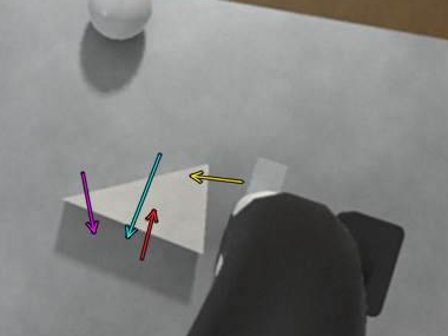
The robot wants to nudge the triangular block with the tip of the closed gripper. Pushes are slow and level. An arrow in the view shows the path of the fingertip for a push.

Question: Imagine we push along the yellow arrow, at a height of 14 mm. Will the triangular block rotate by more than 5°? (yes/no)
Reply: yes

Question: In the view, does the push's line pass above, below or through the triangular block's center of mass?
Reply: Above it

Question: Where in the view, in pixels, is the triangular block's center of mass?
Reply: (156, 206)

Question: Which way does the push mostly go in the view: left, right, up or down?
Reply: left

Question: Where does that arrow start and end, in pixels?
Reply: From (242, 182) to (191, 176)
